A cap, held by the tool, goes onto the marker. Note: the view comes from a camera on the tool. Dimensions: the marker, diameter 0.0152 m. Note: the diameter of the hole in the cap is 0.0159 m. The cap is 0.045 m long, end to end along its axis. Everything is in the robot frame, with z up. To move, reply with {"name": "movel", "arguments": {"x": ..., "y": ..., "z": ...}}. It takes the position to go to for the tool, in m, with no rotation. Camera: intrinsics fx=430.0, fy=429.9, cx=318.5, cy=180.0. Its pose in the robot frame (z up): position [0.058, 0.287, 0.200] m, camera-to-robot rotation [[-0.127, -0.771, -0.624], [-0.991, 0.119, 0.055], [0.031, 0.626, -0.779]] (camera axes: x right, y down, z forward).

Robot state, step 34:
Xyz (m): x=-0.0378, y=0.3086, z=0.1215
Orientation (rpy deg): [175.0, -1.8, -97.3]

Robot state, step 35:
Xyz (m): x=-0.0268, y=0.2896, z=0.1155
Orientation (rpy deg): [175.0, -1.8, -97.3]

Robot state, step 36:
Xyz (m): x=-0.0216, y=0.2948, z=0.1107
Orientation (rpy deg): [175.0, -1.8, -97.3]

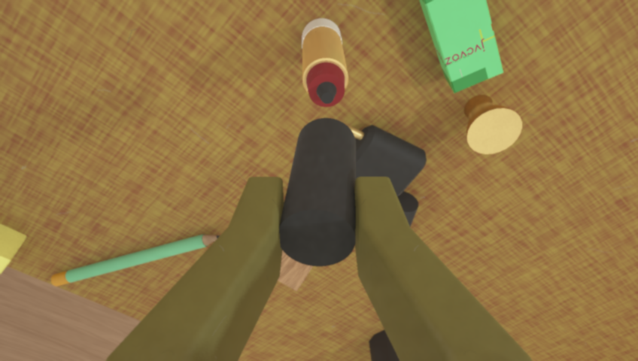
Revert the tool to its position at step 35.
{"name": "movel", "arguments": {"x": -0.0268, "y": 0.2896, "z": 0.1155}}
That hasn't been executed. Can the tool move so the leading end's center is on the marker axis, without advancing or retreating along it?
{"name": "movel", "arguments": {"x": -0.0168, "y": 0.2930, "z": 0.1107}}
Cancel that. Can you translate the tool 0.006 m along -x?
{"name": "movel", "arguments": {"x": -0.0276, "y": 0.2948, "z": 0.1107}}
